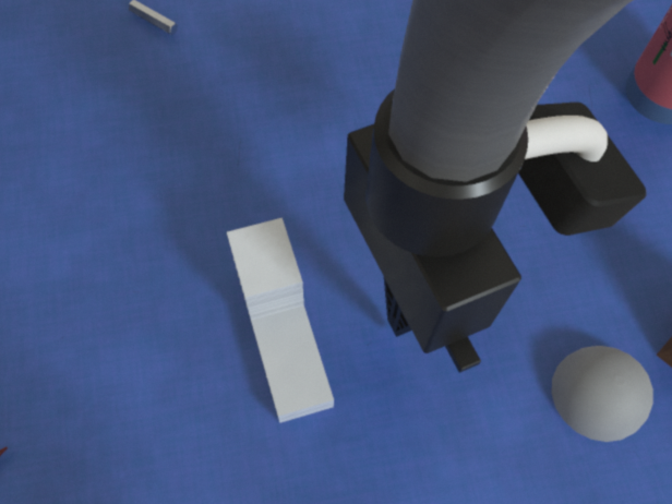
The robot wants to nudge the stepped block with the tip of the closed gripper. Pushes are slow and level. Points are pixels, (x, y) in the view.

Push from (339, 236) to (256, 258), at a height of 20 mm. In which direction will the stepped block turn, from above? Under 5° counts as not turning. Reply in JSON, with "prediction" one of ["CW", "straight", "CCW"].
{"prediction": "CCW"}

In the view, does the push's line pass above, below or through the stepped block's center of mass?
Above it
